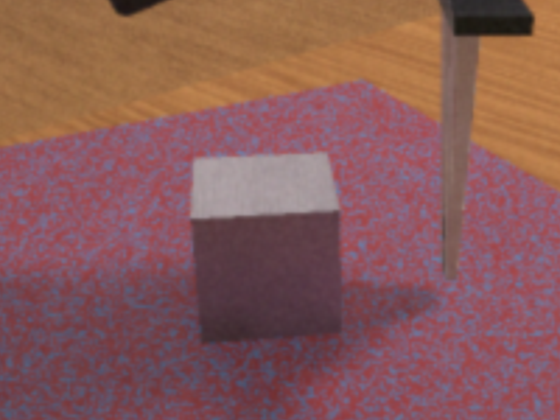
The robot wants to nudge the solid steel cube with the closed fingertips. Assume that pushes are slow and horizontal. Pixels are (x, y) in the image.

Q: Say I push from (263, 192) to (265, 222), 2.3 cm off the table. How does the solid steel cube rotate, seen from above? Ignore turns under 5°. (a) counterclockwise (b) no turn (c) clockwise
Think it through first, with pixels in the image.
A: In the image, it goes mostly down.
The center of mass is at (266, 244).
The push's line passes through the center of mass.
Pushing down, through the center of mass, slides it with almost no turn.
Answer: b
